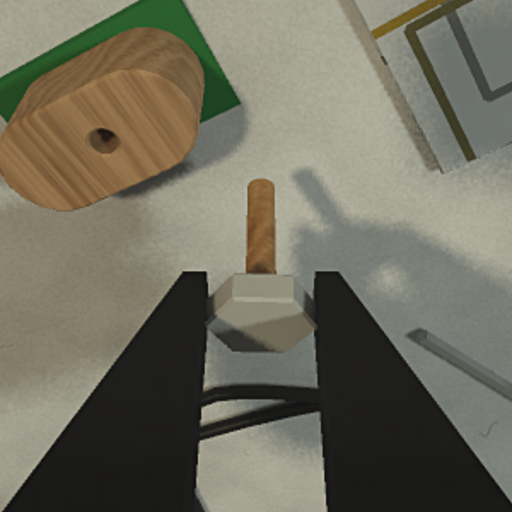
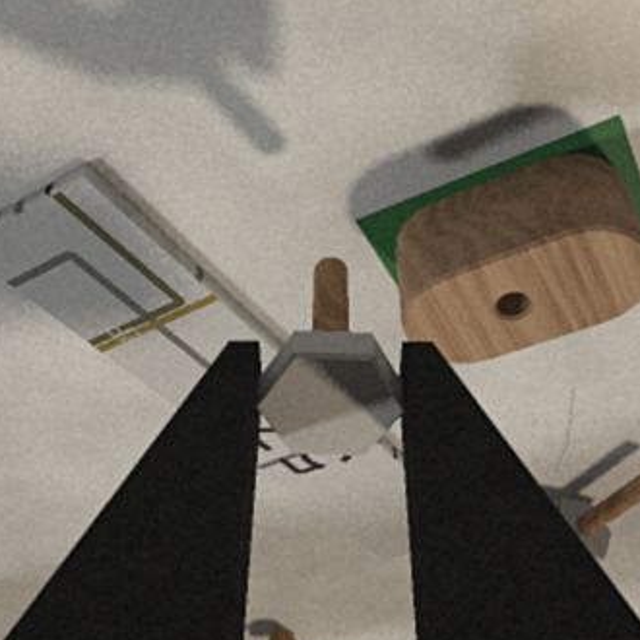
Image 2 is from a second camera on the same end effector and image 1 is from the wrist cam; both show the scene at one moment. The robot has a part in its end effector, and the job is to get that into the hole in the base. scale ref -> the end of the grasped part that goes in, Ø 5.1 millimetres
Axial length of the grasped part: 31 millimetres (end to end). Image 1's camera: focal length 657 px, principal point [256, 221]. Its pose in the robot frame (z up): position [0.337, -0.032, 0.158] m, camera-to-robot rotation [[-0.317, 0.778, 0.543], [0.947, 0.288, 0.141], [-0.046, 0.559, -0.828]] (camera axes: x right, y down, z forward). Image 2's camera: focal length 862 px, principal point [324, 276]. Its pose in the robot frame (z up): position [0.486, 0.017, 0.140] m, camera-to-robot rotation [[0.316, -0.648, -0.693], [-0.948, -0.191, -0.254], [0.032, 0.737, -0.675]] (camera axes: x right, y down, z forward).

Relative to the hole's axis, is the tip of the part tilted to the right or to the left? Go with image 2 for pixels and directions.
Left

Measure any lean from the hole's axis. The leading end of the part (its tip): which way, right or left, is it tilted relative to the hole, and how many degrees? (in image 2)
Left, 2°

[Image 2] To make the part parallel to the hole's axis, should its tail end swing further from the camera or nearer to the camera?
Further

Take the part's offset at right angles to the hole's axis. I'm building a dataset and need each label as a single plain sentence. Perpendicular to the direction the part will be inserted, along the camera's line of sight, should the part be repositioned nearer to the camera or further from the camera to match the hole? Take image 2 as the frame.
It should be repositioned further from the camera.

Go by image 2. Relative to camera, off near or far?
Near
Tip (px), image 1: [261, 186]
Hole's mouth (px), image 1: [103, 143]
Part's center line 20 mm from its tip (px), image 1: [260, 273]
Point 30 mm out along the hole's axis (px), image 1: [65, 254]
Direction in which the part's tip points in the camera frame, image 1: [0.01, -0.76, 0.65]
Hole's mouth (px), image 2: [513, 306]
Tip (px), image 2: [330, 270]
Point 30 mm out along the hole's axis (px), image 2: [547, 468]
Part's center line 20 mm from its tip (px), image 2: [330, 353]
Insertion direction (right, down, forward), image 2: [0.01, -0.68, 0.74]
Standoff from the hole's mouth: 1.5 mm
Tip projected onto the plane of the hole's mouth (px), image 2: [330, 263]
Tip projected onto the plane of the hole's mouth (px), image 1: [261, 182]
